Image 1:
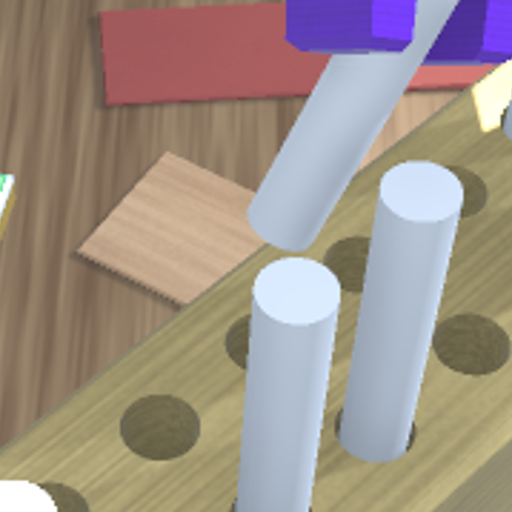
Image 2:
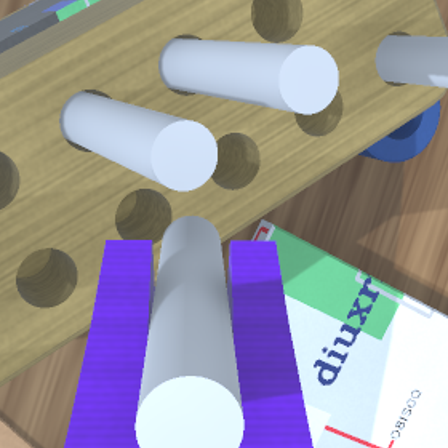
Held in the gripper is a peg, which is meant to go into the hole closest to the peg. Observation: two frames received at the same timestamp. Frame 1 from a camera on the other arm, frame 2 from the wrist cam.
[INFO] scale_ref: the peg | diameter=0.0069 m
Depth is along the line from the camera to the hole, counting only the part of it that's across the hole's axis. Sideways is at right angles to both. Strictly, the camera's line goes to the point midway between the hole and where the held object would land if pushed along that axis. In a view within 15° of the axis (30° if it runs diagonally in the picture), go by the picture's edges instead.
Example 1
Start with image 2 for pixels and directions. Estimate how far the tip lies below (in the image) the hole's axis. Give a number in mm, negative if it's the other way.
-0.3
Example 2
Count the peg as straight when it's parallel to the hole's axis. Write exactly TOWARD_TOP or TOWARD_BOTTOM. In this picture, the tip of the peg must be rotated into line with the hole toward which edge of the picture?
TOWARD_BOTTOM
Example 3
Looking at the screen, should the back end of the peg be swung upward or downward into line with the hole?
upward
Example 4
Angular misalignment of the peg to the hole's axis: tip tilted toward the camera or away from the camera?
away
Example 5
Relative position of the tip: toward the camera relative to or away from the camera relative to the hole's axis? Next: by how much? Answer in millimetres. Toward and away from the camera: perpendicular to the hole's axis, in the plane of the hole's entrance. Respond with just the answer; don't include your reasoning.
toward, 0.6 mm
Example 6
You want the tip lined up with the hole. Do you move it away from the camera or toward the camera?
away
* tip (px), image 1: (280, 224)
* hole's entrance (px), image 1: (264, 343)
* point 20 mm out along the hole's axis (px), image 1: (276, 210)
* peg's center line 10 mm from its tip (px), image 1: (326, 145)
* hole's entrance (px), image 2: (144, 217)
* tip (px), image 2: (191, 244)
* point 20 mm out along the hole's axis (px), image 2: (198, 251)
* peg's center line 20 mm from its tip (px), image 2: (191, 292)
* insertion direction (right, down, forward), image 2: [-0.43, -0.20, 0.88]
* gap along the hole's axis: 18.6 mm
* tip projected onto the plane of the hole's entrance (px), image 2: (141, 214)
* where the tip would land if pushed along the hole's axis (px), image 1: (269, 346)
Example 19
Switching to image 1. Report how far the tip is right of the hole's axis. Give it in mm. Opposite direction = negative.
0.6
